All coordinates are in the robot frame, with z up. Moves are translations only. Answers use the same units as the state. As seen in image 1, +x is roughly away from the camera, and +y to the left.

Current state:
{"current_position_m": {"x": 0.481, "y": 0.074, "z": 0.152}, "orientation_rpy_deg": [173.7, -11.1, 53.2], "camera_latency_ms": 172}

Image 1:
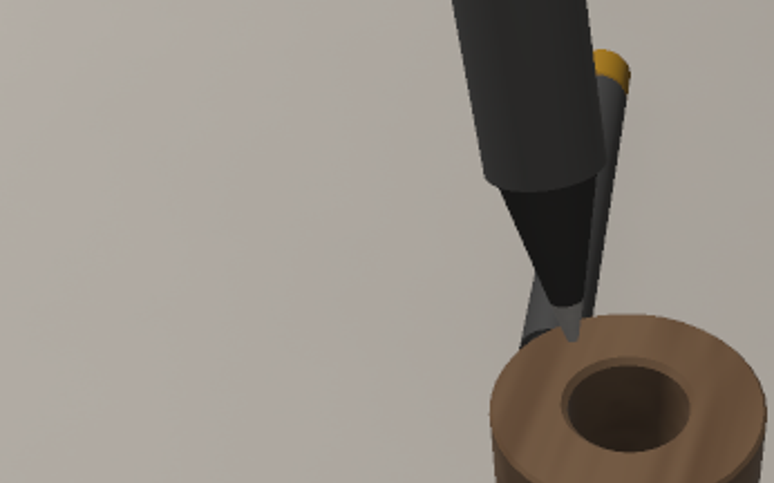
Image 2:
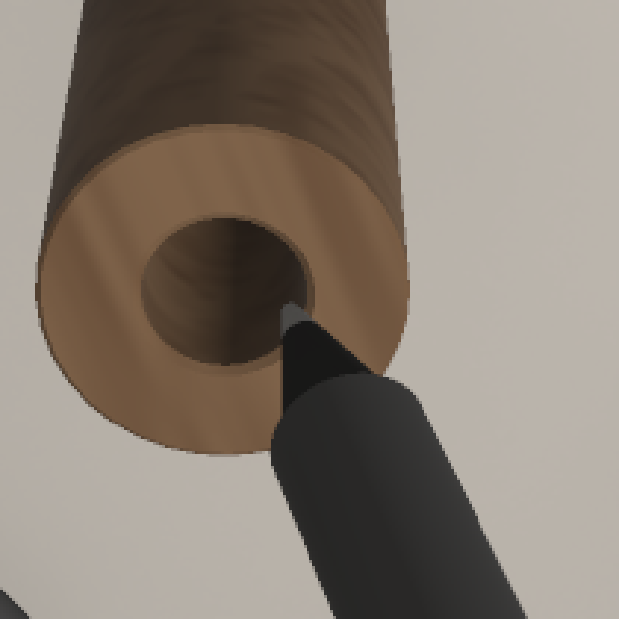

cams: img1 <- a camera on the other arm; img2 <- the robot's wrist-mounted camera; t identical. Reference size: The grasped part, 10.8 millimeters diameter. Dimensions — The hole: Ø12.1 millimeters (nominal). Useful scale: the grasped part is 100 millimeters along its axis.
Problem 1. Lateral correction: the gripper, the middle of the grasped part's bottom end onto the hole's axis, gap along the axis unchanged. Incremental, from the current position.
{"x": -0.001, "y": -0.005, "z": 0.000}
